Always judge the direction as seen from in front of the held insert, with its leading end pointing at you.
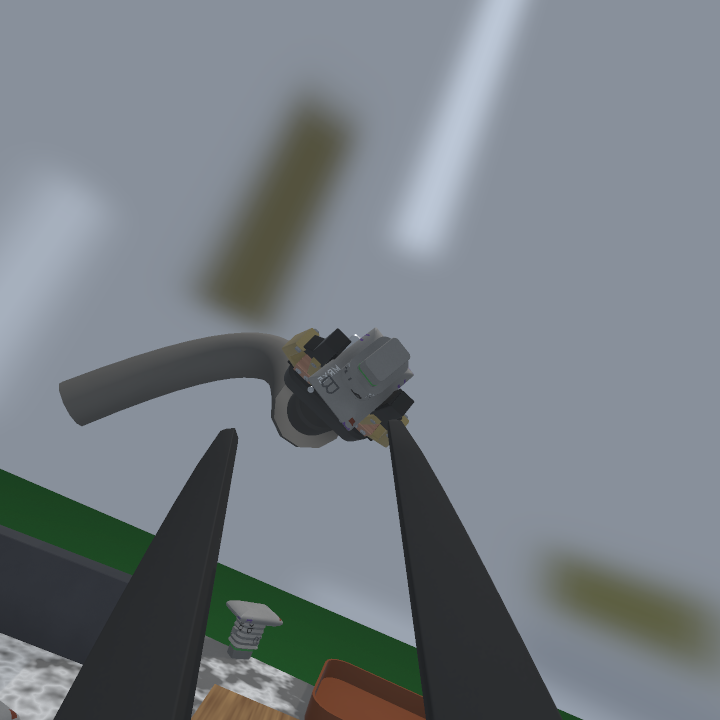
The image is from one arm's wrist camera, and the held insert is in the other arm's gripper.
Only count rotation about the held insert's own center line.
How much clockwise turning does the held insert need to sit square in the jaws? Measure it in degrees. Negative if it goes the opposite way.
-9
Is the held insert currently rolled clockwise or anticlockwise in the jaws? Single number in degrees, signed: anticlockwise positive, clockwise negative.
-9
